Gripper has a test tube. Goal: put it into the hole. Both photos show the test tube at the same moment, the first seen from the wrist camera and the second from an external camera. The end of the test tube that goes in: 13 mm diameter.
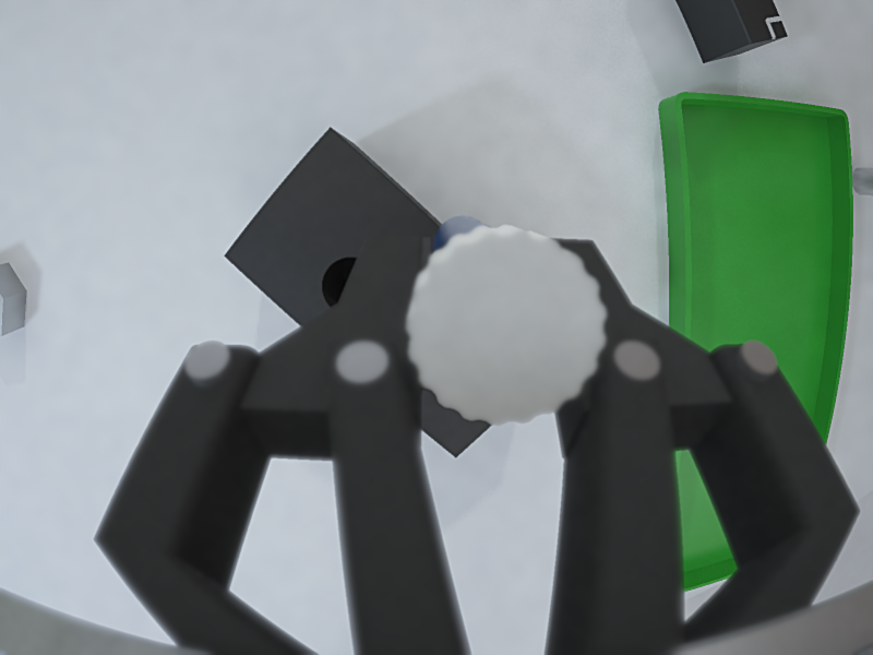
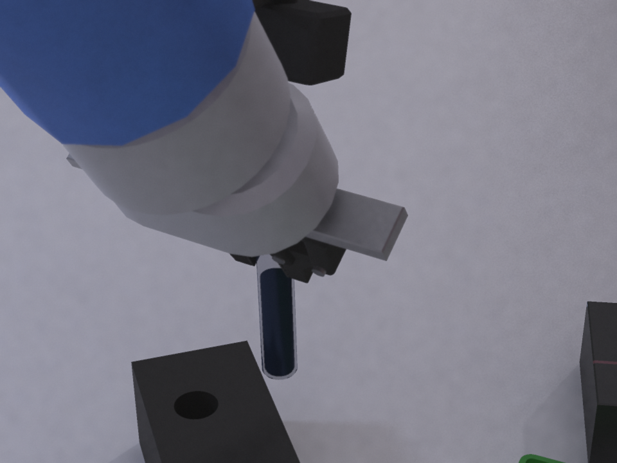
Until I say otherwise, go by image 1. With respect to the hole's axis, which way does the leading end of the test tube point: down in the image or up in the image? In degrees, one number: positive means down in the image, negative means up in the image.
0
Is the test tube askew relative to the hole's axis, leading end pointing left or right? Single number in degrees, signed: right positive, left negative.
1
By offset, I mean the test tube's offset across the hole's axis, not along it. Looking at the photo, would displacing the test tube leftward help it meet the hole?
Yes
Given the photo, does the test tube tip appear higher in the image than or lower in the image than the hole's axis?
Higher
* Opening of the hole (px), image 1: (351, 287)
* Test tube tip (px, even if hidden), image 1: (462, 243)
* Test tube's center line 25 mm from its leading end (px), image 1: (469, 257)
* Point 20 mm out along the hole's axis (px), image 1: (337, 303)
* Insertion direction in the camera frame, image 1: [-0.01, -0.26, 0.96]
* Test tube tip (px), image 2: (279, 369)
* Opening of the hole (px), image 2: (196, 405)
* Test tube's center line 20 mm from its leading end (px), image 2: (277, 325)
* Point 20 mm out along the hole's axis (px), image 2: (193, 362)
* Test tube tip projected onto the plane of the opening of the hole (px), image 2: (280, 409)
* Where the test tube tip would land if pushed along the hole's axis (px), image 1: (457, 237)
